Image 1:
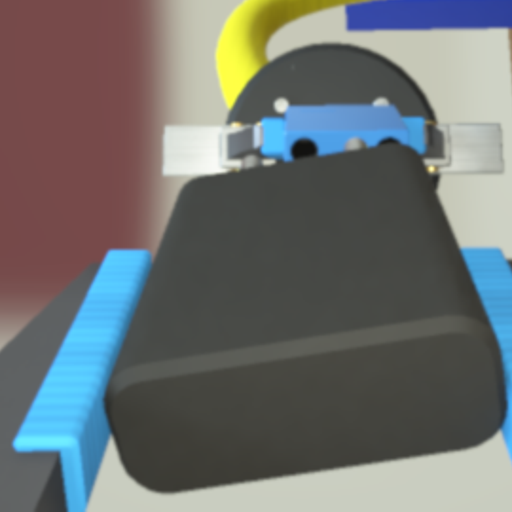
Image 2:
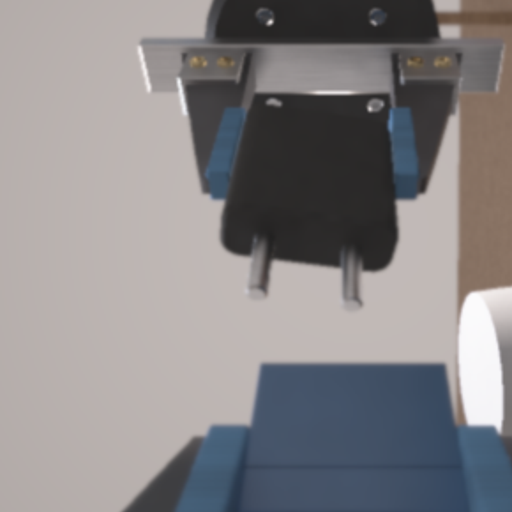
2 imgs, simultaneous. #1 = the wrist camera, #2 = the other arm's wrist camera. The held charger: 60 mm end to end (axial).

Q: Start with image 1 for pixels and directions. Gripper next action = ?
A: Tilt the held charger's rear end 6 deg nearer to the camera, pivoting on its tip. Turn it 10 deg clockwise, as seen from its rear end. Move the held charger 9 mm to the right and 9 mm further from the camera. Then guide it straight in.

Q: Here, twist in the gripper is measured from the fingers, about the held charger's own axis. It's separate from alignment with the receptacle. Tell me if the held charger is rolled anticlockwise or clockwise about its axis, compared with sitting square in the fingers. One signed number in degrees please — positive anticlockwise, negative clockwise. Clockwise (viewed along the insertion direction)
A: +10
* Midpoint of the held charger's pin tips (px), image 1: (303, 156)
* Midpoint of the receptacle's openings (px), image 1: (346, 150)
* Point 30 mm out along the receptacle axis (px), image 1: (357, 201)
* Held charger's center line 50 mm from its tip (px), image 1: (305, 345)
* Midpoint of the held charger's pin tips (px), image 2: (304, 300)
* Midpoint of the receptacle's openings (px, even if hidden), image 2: (353, 381)
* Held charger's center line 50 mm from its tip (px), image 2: (315, 156)
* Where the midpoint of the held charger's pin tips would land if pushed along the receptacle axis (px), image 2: (293, 413)
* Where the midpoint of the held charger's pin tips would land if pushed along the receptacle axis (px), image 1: (303, 118)

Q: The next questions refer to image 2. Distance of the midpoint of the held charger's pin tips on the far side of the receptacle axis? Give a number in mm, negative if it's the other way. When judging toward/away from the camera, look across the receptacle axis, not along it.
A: +8

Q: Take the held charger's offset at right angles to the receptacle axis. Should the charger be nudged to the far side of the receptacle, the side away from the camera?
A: No
